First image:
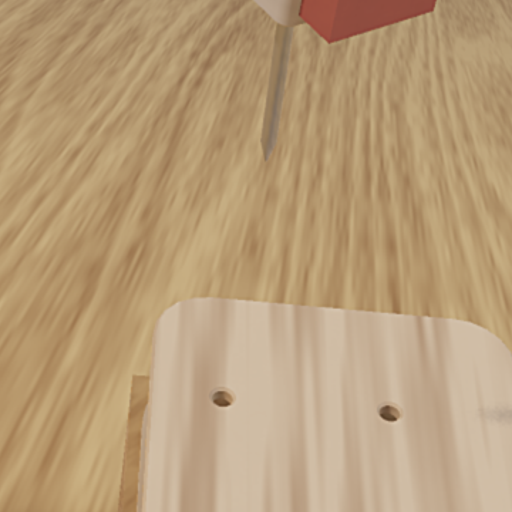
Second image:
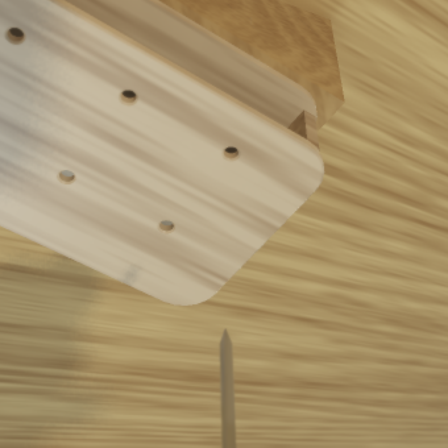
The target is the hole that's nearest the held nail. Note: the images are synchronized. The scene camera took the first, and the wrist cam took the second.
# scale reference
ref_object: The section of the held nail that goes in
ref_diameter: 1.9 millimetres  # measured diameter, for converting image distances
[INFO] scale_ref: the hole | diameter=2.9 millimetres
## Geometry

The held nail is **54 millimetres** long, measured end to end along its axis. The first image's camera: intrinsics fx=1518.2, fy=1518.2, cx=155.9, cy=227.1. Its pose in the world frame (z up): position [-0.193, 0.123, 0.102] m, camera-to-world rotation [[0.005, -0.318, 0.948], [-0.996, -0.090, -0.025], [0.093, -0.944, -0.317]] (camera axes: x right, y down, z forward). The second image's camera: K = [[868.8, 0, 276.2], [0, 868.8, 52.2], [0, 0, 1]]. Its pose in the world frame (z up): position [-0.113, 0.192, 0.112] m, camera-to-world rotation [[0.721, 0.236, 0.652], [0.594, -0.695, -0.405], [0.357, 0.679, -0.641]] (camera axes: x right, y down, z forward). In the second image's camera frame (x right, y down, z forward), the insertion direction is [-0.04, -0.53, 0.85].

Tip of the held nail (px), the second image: (225, 329)
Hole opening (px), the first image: (222, 397)
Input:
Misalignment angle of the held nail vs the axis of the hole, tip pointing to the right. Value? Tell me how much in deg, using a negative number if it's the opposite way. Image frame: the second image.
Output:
-2
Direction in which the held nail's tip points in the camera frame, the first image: [-0.07, 0.76, 0.65]
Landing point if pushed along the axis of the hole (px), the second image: (228, 153)
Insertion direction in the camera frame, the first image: [-0.08, 0.74, 0.67]
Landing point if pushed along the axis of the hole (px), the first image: (224, 399)
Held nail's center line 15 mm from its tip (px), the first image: (281, 52)
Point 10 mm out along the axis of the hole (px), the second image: (230, 188)
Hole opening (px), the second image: (231, 153)
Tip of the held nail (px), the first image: (265, 161)
